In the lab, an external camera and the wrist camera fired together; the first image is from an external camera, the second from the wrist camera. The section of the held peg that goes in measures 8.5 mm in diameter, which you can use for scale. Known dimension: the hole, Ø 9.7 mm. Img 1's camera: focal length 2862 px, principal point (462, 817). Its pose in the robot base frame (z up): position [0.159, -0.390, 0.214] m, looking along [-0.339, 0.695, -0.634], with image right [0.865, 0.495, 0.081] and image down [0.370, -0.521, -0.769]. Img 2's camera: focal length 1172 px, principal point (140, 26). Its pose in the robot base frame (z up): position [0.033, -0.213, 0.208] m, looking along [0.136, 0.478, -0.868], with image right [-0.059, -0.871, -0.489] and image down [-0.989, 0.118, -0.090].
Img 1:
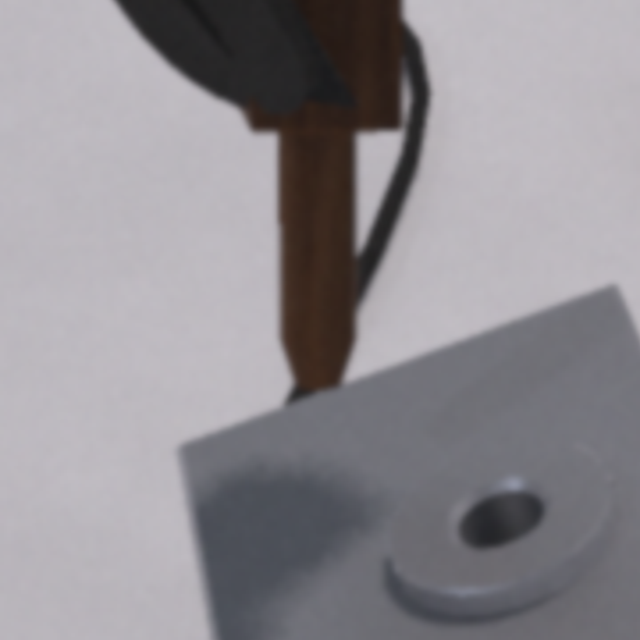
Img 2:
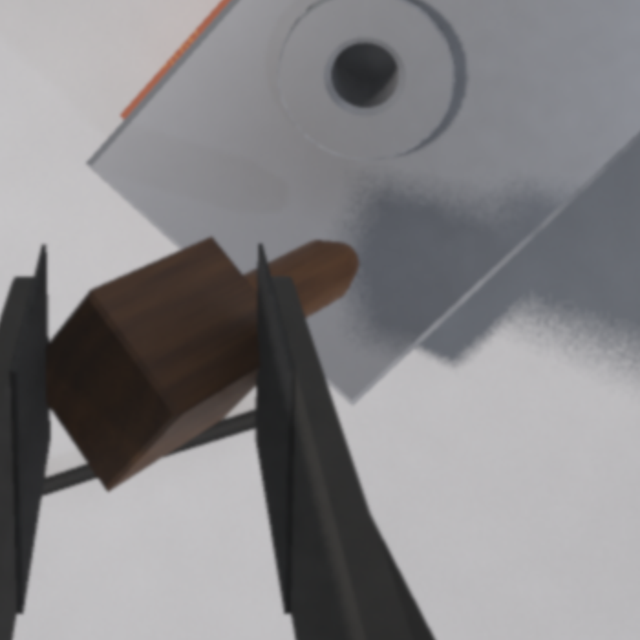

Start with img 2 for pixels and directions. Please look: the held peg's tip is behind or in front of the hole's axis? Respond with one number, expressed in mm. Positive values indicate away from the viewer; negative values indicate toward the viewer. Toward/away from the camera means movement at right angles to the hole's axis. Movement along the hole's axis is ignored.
23.7

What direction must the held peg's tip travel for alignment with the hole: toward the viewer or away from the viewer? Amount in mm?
toward, 23.7 mm

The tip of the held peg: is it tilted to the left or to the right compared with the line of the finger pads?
right

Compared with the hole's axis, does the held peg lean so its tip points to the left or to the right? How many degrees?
right, 27°

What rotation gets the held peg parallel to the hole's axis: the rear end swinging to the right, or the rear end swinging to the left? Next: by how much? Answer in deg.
right, 27°

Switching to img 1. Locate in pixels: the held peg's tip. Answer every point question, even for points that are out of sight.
(318, 384)

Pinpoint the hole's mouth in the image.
(498, 513)

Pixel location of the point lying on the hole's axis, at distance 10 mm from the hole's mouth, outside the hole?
(470, 439)

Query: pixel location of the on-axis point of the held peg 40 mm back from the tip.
(317, 7)

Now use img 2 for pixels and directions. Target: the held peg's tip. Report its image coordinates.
(342, 260)

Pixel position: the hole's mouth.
(364, 76)

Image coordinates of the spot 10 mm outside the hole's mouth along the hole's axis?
(361, 92)

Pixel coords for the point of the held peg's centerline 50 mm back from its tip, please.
(101, 390)

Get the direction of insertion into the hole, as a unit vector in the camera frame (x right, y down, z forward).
[0.22, -0.18, 0.96]

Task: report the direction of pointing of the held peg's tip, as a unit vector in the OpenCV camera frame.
[0.64, -0.13, 0.76]

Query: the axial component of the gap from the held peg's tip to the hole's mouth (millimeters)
10.7 mm

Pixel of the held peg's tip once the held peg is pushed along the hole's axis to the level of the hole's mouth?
(346, 233)

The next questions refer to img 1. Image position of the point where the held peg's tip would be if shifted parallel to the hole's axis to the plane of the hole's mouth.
(349, 460)

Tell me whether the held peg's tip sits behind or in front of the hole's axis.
behind

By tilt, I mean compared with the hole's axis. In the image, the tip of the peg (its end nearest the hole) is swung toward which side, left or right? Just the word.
left

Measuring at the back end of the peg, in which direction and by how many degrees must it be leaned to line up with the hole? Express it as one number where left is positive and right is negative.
+22°

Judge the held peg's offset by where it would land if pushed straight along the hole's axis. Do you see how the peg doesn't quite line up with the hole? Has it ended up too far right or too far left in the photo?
It's ended up too far left.

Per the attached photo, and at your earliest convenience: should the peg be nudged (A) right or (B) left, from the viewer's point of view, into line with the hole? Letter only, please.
A
